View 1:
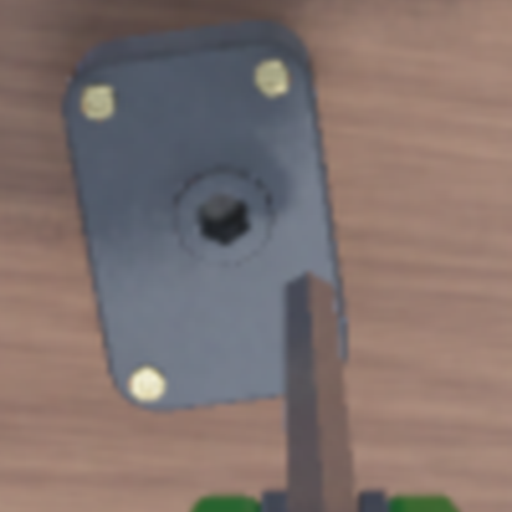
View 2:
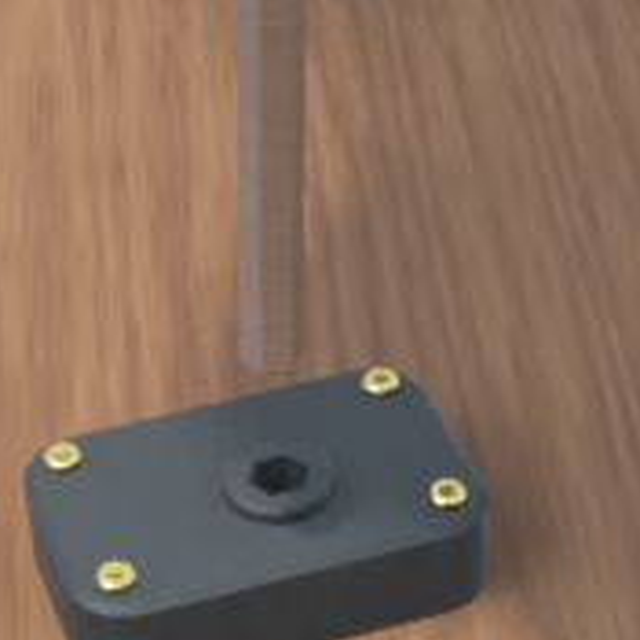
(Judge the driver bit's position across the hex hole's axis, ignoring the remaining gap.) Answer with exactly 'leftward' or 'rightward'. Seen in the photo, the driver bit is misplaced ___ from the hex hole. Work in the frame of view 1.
rightward
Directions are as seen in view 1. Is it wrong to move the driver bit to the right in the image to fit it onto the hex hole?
Yes
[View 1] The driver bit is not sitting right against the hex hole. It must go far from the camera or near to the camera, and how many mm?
Near to the camera, by 1.6 mm.
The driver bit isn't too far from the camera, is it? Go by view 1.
Yes, it is.
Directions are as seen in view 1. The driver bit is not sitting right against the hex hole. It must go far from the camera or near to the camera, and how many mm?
Near to the camera, by 1.6 mm.
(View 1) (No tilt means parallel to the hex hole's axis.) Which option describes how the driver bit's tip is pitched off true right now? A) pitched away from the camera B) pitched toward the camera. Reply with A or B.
A
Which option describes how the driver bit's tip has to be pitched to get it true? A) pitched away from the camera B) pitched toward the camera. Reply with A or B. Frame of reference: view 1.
B
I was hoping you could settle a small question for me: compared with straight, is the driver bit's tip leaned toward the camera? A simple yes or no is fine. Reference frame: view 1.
No
